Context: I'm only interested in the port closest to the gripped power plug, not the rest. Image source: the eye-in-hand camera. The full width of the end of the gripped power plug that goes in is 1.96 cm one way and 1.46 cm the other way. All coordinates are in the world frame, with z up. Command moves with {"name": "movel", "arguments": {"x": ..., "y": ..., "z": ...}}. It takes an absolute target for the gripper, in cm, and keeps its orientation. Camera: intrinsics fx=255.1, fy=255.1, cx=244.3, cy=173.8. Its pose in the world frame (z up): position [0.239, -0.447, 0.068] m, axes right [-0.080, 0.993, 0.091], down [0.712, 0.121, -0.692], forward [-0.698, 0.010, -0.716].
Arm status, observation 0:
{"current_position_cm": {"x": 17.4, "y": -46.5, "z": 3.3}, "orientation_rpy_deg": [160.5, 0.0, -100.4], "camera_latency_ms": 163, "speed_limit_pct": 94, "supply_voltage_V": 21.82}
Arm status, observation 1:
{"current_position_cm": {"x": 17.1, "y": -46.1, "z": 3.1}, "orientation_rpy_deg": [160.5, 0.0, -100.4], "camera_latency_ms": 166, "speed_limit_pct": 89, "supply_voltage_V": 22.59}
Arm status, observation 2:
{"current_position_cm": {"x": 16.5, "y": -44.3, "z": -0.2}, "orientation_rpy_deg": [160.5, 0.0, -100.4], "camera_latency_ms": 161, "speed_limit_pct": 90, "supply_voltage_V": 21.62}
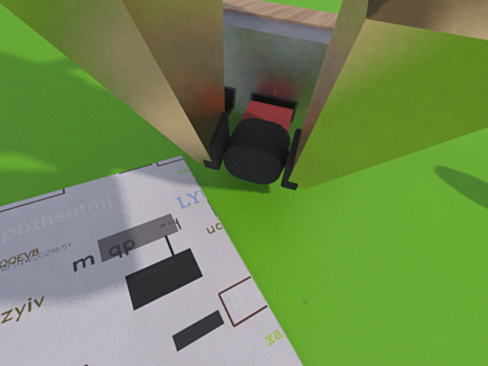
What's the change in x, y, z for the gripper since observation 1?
{"x": -0.6, "y": 1.8, "z": -3.3}
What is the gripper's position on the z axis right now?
-0.2 cm
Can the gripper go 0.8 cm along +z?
{"name": "movel", "arguments": {"x": 16.5, "y": -44.3, "z": 0.6}}
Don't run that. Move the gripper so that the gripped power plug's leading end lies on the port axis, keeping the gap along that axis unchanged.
{"name": "movel", "arguments": {"x": 16.5, "y": -44.3, "z": -0.2}}
